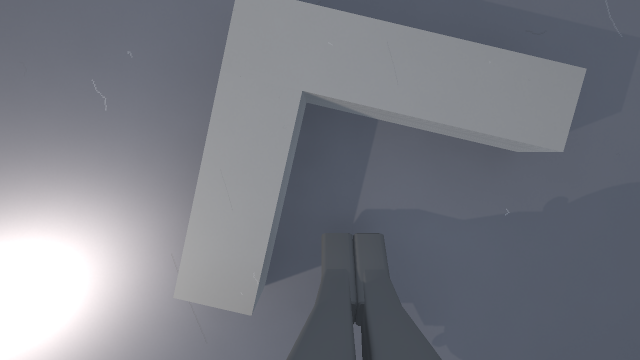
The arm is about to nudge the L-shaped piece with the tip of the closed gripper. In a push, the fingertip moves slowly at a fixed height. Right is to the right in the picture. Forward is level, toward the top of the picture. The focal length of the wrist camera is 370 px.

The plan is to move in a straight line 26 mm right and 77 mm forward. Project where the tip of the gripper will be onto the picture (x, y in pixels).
(431, 20)

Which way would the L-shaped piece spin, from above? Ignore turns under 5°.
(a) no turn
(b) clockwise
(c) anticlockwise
c
